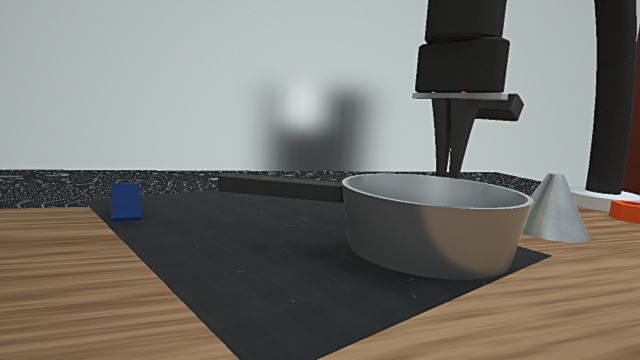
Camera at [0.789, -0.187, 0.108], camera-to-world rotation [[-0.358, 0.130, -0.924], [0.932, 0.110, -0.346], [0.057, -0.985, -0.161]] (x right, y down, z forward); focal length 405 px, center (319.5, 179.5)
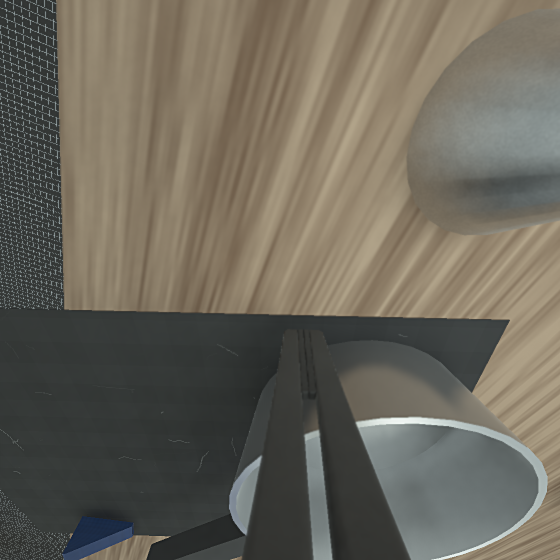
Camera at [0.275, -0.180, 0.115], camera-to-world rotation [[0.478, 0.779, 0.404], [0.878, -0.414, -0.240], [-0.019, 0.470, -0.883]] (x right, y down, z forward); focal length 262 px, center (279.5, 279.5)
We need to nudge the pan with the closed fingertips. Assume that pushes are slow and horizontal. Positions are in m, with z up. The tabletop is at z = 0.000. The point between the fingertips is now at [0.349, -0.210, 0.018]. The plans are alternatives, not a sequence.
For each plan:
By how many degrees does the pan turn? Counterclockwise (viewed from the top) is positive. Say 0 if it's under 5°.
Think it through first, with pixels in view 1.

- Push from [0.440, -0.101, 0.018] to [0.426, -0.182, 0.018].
Center of mass: [419, 225]
Path: [584, 250] to [471, 229]
Looking along the push, its line passes 0.025 m right of the center of mass.
Pushing on the right turns it counterclockwise.
Answer: 13

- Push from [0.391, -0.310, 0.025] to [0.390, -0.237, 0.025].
Center of mass: [419, 225]
Path: [342, 195] to [413, 204]
Looking along the push, its line passes 0.054 m left of the center of mass.
Pushing on the left turns it clockwise.
Answer: -25

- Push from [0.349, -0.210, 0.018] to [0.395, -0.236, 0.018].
Center of mass: [419, 225]
Path: [443, 207] to [412, 213]
Looking along the push, its line passes 0.035 m right of the center of mass.
Pushing on the right turns it counterclockwise.
Answer: 9

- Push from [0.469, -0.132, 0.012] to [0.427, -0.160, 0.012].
Center of mass: [419, 225]
Path: [542, 262] to [498, 240]
Looking along the push, its line passes 0.062 m right of the center of mass.
Pushing on the right turns it counterclockwise.
Answer: 23

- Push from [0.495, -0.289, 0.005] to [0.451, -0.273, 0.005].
Center of mass: [419, 225]
Path: [325, 245] to [360, 234]
Looking along the push, its line passes 0.044 m left of the center of mass.
Pushing on the left turns it clockwise.
Answer: -15
